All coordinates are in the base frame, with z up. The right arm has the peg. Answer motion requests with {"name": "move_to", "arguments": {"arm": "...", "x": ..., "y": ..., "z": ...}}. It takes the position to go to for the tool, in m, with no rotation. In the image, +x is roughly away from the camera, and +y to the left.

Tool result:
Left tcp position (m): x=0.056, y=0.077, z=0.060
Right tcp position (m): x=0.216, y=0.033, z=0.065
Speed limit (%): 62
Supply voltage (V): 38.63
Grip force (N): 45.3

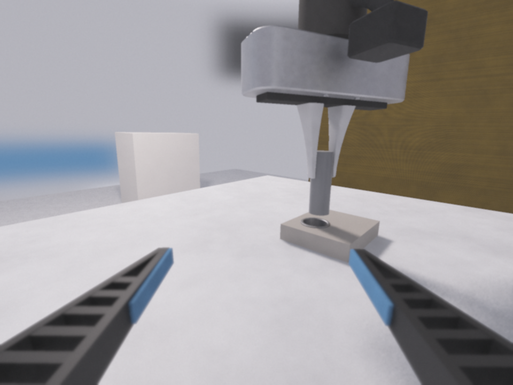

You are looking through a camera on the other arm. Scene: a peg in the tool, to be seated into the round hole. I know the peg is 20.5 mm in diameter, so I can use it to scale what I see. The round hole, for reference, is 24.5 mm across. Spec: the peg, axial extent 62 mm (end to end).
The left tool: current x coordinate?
0.056 m
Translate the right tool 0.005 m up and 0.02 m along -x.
{"name": "move_to", "arguments": {"arm": "right", "x": 0.196, "y": 0.033, "z": 0.070}}
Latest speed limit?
62%
